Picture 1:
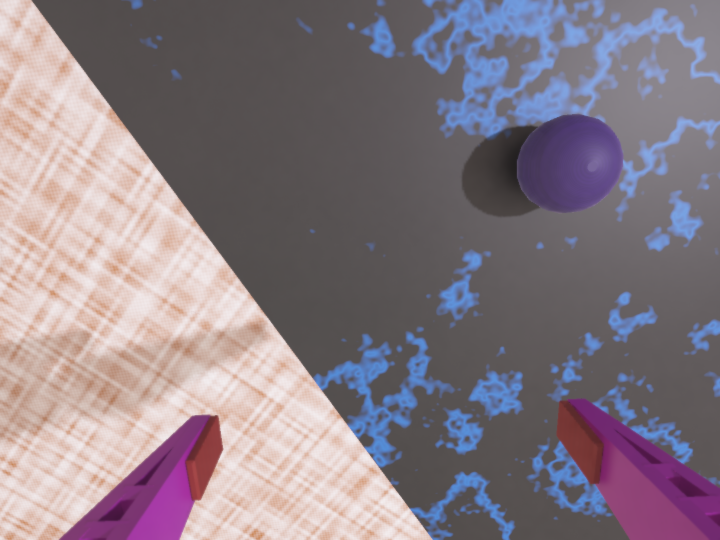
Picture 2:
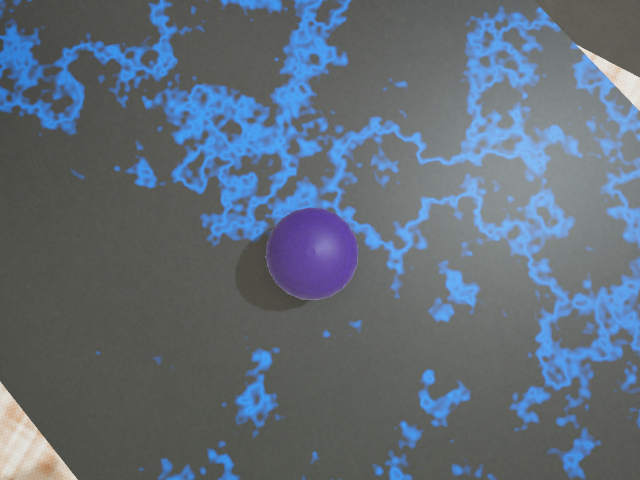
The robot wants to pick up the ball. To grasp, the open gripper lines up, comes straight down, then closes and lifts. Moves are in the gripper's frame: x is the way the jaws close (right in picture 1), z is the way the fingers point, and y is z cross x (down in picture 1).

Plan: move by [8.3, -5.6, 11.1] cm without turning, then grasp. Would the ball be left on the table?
No.
